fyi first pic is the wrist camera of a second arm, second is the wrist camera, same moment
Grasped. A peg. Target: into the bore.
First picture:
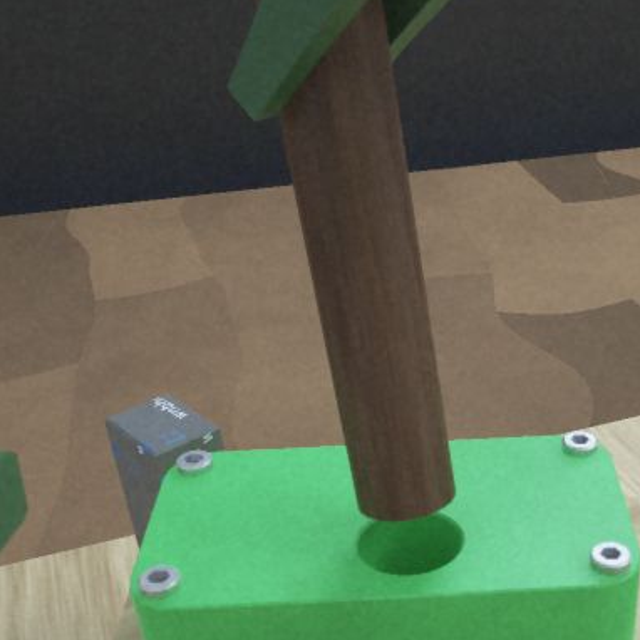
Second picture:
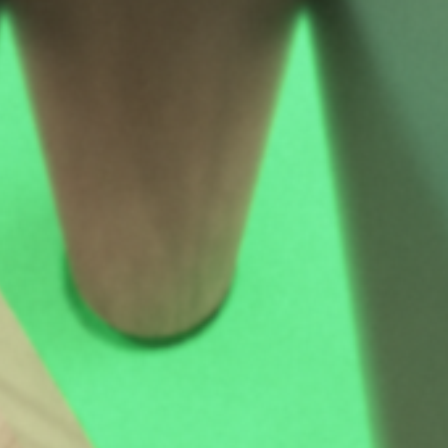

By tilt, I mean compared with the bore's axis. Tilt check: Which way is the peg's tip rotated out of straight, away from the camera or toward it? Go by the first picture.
The tip is rotated 9° toward the camera.

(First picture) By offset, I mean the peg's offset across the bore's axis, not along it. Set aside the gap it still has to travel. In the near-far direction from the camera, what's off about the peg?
It's too far from the camera.

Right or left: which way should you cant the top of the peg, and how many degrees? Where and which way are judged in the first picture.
Right, 5 degrees
